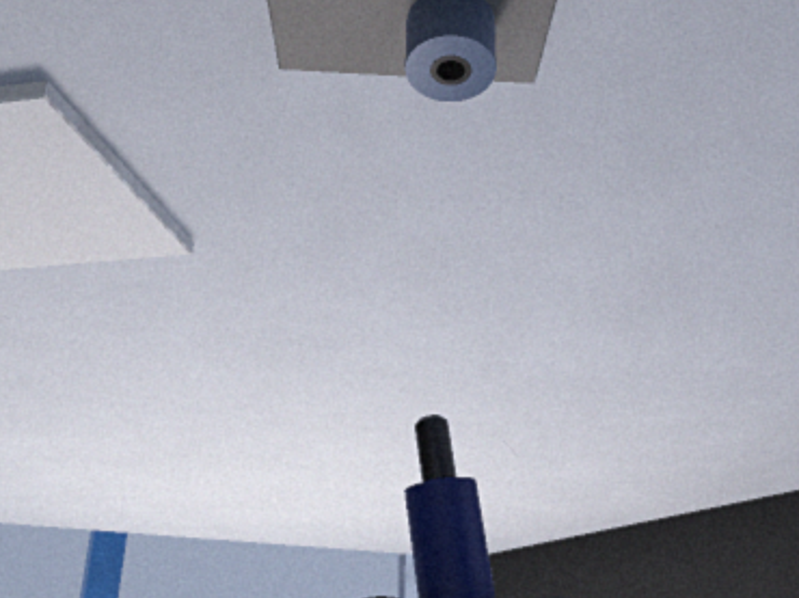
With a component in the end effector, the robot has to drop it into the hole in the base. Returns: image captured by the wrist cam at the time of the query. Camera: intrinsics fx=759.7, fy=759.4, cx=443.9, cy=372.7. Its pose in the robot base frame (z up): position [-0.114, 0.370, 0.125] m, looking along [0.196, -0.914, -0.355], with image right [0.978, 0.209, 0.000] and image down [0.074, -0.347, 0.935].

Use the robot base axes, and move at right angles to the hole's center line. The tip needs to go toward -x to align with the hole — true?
no
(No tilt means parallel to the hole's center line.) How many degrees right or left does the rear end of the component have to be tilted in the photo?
8° left.
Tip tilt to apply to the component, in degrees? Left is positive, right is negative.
-8°
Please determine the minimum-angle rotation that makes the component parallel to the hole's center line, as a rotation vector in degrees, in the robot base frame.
[1, -8, 0]
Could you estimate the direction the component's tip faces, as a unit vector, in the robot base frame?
[-0.15, -0.02, -0.99]
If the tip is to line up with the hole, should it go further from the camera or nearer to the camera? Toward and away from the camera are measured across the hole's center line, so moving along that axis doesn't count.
further
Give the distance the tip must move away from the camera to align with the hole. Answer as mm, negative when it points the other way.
3.7
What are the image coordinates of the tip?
(430, 418)
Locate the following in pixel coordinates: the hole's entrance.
(450, 70)
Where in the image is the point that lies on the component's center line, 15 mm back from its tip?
(444, 511)
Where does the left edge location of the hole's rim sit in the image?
(436, 70)
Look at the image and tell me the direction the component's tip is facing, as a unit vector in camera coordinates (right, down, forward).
[-0.15, -0.93, 0.34]
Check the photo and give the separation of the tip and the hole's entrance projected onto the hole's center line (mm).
73.5
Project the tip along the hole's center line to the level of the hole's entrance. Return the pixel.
(432, 56)
